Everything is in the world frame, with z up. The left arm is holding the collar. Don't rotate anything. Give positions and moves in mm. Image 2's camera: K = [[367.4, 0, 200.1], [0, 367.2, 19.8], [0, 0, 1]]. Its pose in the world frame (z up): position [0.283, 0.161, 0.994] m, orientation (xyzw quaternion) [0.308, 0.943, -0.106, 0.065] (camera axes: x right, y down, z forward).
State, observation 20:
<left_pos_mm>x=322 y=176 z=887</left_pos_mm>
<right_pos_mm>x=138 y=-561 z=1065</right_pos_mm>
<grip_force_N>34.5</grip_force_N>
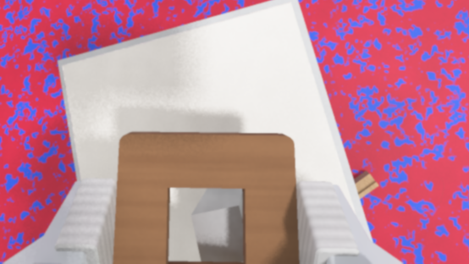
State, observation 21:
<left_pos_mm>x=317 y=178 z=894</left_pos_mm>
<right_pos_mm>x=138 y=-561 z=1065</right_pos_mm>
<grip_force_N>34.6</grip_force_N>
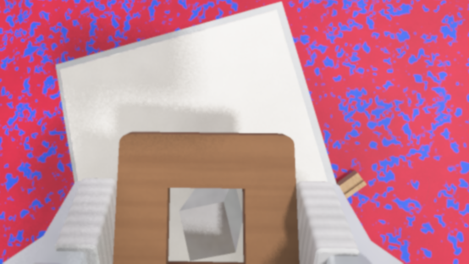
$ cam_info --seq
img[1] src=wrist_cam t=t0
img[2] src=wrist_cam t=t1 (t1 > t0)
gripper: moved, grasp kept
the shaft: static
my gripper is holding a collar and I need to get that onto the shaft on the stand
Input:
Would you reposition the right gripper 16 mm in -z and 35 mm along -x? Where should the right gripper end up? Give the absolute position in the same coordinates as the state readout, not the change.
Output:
x=103 y=-561 z=1049
